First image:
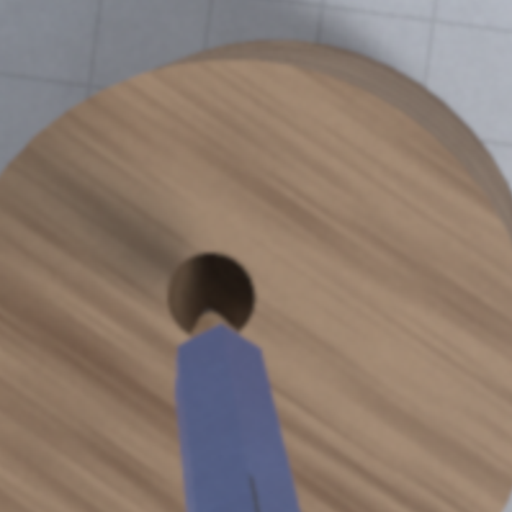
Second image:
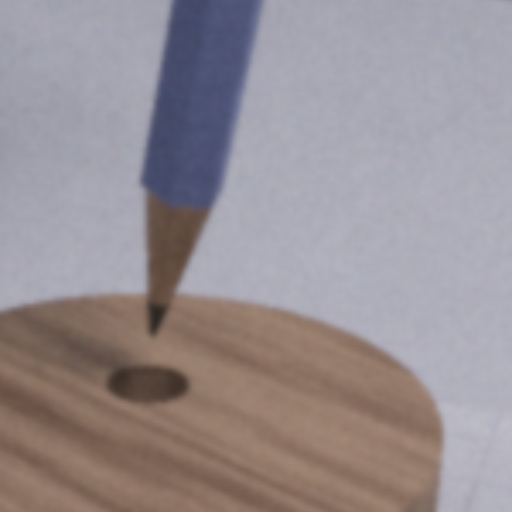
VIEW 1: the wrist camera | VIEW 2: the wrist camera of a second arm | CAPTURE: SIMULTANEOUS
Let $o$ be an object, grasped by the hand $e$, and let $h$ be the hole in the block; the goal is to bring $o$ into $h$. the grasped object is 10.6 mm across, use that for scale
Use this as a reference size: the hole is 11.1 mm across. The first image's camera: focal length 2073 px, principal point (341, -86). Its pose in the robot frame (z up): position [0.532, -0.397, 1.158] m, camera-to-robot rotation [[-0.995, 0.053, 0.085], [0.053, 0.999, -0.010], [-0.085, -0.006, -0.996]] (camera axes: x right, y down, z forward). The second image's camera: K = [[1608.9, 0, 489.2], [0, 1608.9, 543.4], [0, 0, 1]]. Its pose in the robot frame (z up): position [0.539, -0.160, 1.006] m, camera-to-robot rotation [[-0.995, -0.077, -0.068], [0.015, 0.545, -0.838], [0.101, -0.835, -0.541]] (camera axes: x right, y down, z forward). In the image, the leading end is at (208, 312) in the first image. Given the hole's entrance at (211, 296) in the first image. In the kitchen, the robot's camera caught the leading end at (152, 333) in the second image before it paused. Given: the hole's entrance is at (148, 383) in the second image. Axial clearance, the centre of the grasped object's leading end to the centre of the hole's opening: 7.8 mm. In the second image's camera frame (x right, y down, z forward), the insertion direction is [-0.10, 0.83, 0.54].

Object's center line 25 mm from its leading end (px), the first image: (219, 379)
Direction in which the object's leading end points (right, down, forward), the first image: [-0.11, -0.10, 0.99]
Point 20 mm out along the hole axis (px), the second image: (145, 244)
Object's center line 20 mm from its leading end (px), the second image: (178, 201)
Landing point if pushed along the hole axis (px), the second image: (153, 386)
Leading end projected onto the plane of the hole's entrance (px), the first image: (217, 301)
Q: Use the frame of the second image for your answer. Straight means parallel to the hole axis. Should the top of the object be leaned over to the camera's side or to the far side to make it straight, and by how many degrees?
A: To the far side, 8 degrees.
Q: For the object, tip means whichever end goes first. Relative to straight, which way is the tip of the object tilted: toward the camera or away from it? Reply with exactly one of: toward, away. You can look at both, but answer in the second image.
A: away
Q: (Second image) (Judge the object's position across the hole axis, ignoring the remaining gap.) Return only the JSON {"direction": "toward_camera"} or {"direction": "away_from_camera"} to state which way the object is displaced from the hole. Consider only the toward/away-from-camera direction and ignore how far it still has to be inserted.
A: {"direction": "toward_camera"}
